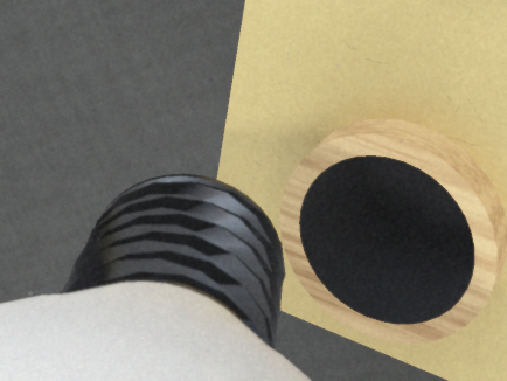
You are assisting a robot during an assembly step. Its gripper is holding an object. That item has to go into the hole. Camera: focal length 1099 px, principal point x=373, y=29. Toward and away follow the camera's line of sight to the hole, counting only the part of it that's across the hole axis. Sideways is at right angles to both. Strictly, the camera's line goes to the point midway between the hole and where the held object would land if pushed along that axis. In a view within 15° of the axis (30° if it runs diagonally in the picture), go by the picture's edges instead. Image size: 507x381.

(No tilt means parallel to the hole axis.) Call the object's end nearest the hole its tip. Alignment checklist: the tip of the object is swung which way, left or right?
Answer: left
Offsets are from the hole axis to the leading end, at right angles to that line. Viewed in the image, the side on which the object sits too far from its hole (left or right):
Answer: Left
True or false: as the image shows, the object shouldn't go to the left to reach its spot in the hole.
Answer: True
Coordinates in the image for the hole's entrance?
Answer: x=384, y=241
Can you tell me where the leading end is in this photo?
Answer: x=187, y=257
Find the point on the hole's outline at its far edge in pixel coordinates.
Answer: x=333, y=295
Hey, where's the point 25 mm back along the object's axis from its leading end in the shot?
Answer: x=151, y=379
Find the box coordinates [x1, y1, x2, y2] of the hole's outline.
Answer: [299, 155, 474, 324]
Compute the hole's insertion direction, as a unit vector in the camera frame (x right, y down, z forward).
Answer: [0.36, -0.30, 0.88]
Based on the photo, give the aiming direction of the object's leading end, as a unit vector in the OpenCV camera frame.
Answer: [0.00, -0.34, 0.94]
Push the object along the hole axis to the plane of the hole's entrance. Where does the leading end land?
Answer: x=265, y=183
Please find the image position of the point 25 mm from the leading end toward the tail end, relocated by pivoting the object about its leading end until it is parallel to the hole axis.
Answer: x=73, y=367
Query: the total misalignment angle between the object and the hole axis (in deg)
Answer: 21°
